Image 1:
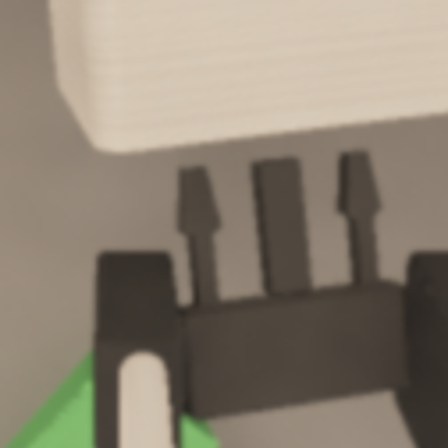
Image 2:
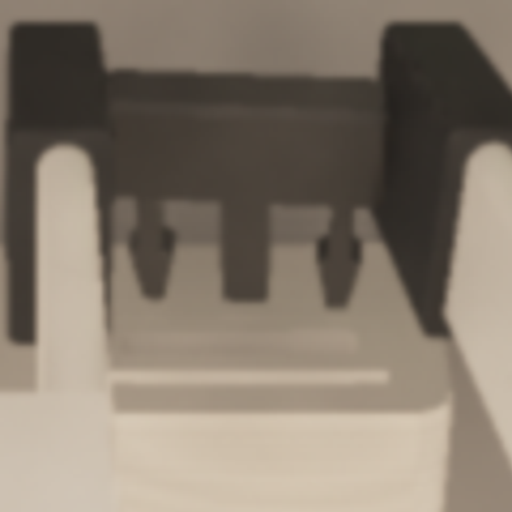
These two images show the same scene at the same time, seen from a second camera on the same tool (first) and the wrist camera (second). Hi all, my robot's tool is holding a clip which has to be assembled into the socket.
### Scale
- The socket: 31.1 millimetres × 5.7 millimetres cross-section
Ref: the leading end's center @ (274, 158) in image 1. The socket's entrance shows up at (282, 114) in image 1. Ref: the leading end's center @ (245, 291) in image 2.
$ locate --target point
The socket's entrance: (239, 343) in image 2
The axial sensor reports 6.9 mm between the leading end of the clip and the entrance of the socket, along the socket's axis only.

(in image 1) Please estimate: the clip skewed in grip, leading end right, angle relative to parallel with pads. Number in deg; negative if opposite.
-6
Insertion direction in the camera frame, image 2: [0.09, 0.93, 0.37]
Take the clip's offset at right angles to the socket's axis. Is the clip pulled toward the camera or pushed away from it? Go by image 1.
pushed
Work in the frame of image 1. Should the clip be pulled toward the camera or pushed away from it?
pulled
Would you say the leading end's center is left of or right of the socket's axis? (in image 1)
Left
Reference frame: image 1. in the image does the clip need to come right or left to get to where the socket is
right
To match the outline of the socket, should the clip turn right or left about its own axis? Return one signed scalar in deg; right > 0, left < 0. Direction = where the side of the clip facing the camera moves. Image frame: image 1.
-3
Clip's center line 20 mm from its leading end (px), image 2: (245, 183)
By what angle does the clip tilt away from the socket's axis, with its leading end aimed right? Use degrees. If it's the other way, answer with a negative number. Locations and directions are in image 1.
-3
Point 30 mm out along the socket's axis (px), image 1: (290, 310)
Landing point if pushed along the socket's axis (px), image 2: (246, 335)
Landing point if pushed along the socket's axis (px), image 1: (272, 111)
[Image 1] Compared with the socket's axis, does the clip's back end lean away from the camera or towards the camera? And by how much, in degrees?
17° towards
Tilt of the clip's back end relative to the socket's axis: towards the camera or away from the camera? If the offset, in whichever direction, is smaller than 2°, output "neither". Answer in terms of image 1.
Towards
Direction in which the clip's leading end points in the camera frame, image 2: [0.11, 0.77, 0.63]
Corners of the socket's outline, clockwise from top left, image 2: (125, 331), (355, 331), (356, 354), (120, 354)
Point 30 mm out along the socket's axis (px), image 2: (233, 139)
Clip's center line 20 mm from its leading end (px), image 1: (288, 298)
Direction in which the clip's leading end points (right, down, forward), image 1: [-0.11, -0.99, -0.10]
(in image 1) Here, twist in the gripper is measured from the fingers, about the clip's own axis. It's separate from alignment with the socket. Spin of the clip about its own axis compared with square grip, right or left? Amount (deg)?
11° right
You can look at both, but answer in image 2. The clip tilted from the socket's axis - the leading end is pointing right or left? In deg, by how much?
1° left
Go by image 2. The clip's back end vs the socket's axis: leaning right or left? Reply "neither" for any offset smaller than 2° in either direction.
neither
